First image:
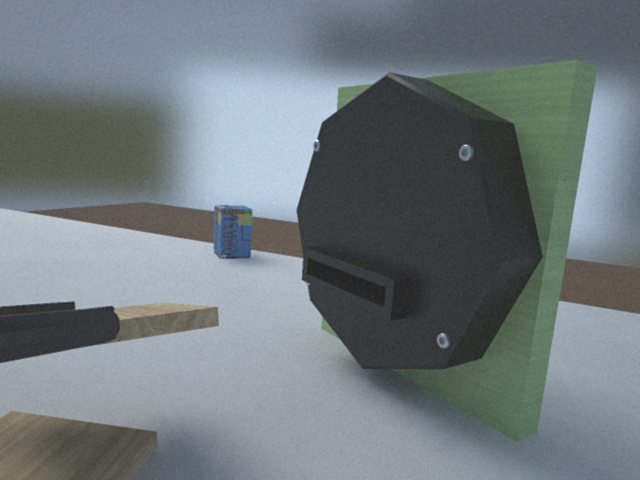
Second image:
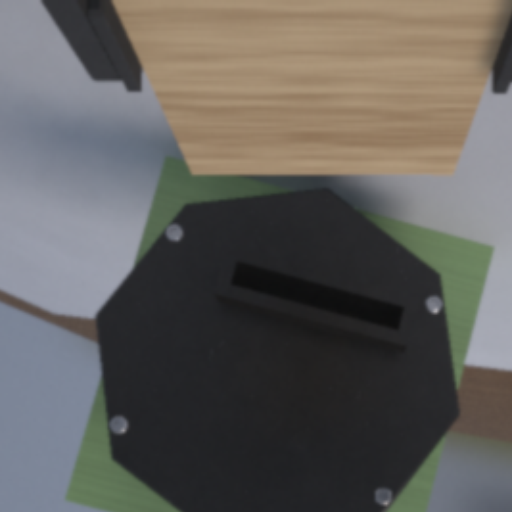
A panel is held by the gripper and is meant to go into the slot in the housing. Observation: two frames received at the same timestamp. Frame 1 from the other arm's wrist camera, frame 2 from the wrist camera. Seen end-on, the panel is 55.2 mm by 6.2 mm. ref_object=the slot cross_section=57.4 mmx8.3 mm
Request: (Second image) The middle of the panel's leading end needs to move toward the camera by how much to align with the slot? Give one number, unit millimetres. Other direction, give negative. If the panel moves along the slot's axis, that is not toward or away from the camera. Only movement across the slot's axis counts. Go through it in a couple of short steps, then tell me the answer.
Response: The second image: leading end at (322, 160), slot at (317, 295)
The first image: leading end at (186, 312), slot at (342, 279)
Let g be the gap along the axis, d the offset away from the second image's camera, and s the offset to the right in the second image
s ≈ 0.9 mm
In the second image it looks 27.6 mm out along the axis: 0.31 g + 0.95 d - 0.01 s = 27.6
In the first image it looks 57.5 mm out along the axis: 0.81 g + 0.04 d + 0.59 s = 57.5
Solving: g = 70.0 mm, d = 6.2 mm
Answer: 6.2

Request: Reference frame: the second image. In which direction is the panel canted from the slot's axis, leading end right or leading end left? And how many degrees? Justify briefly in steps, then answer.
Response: Leading end at (322, 160)
30 mm back along its center line: (317, 57)
If it were straight, that would be at (324, 58)
The difference has a component of 6.7 px left
At about 6.19 px/mm, that's 6.7 / 6.19 = 1.1 mm
Its tail end leans asin(1.1 / 30) = 2° that way, so its leading end points right
Answer: right, 2°

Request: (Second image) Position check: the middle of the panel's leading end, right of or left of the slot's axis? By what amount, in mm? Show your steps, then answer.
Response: Leading end at (322, 160), slot at (317, 295)
Gap along the axis ≈ 70.5 mm
Pushed straight in, it lands at (320, 278)
Its miss has a component of 2.7 px right
Scale that way ≈ 3.03 px/mm
Offset = 2.7 / 3.03 = 0.9 mm
Answer: right, 0.9 mm

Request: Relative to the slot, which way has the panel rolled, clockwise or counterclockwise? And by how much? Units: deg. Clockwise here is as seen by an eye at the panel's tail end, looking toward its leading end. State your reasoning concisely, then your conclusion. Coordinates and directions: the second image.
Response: Across its leading end, its midline runs from (192, 160) to (452, 161)
Matched to the slot, that would run from (197, 128) to (448, 193)
So it's rolled about 15° counterclockwise
Answer: counterclockwise, 15°
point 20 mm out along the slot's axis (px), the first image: (303, 284)
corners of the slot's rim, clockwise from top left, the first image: (307, 257), (385, 287), (384, 307), (306, 273)
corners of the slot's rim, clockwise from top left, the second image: (236, 260), (404, 306), (398, 330), (230, 284)
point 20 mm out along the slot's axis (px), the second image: (317, 273)
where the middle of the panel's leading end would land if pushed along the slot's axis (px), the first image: (341, 292)
